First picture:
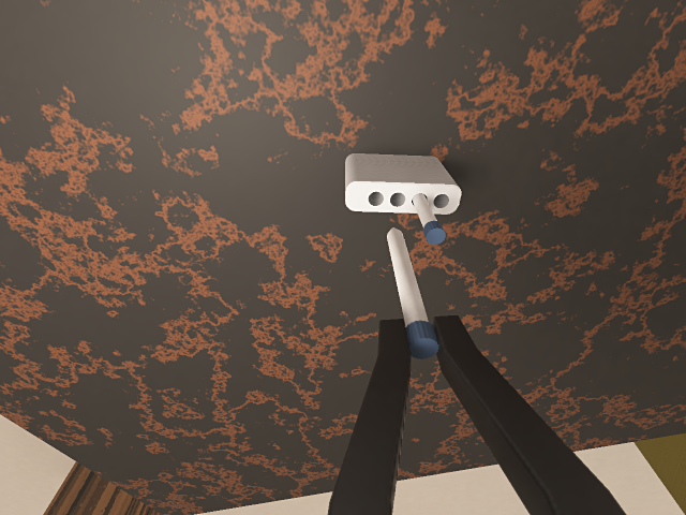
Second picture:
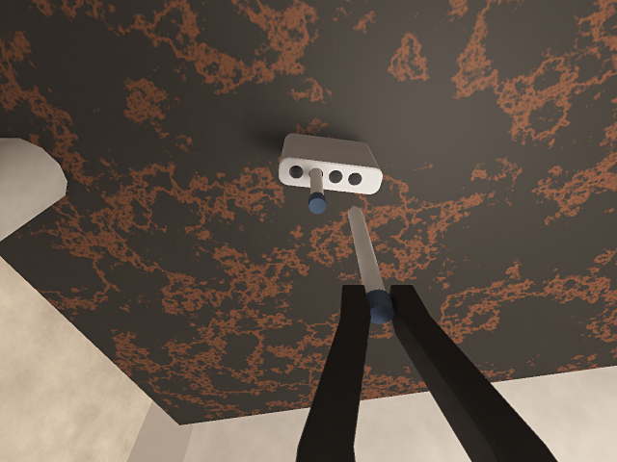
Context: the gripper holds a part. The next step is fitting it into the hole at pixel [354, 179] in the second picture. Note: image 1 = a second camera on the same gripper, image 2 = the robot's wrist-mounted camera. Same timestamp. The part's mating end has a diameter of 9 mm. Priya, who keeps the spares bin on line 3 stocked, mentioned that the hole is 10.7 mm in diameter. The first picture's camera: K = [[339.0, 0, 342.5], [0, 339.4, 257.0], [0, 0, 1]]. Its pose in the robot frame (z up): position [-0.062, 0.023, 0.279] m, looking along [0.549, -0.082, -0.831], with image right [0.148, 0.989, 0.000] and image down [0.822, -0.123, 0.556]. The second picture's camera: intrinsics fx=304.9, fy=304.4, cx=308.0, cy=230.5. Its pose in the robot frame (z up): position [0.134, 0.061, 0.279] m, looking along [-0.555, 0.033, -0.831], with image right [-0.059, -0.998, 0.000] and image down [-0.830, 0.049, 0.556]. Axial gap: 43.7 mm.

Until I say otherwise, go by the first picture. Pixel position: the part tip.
(393, 229)

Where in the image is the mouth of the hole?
(375, 198)

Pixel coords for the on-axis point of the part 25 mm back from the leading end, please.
(399, 252)

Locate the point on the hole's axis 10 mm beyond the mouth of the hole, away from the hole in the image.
(377, 205)

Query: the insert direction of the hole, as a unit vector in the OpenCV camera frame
[0.00, -0.56, 0.83]

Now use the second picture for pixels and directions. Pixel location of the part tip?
(353, 207)

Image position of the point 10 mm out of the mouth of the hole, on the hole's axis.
(356, 184)

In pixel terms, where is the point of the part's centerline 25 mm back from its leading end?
(358, 228)

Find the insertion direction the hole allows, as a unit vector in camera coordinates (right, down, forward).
[0.00, -0.56, 0.83]

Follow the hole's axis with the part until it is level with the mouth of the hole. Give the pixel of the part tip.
(346, 179)

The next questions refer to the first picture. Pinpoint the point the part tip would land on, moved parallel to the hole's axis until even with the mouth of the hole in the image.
(385, 198)

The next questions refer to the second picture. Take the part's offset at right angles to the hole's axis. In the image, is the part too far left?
Yes

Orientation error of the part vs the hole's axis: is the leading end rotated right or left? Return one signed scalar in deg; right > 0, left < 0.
0

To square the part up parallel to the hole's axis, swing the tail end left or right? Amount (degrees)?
0°
